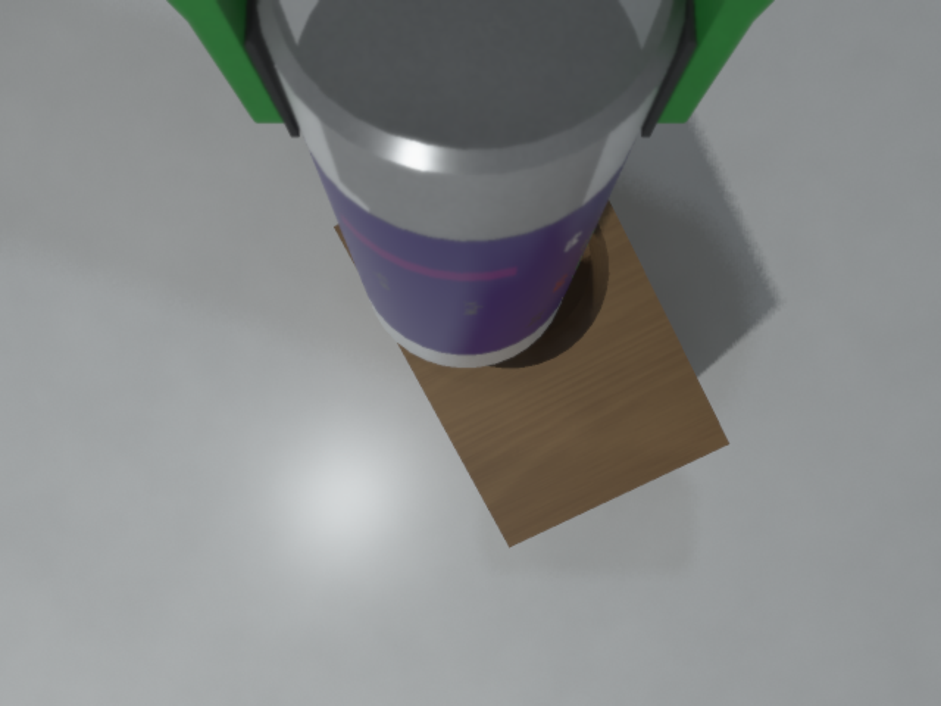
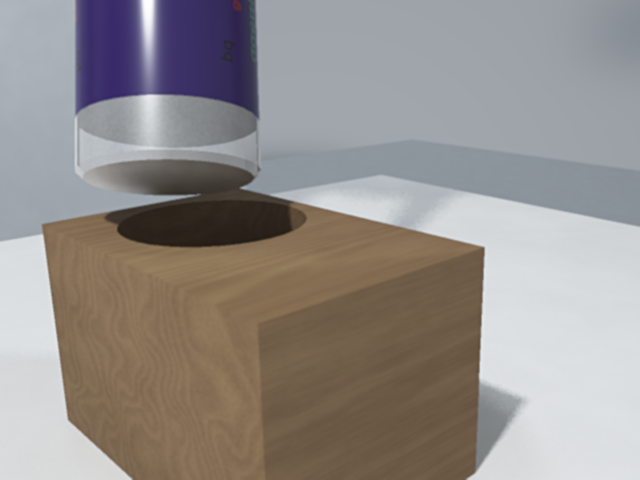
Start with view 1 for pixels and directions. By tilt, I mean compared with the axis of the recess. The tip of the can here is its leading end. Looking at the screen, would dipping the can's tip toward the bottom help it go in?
No
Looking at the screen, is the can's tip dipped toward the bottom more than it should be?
Yes
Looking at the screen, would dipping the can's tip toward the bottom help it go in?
No
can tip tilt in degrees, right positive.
-4
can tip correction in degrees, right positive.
4
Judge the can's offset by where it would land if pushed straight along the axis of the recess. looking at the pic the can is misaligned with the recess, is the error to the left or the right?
to the left
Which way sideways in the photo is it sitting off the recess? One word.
left
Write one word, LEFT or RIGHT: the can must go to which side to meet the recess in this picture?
RIGHT
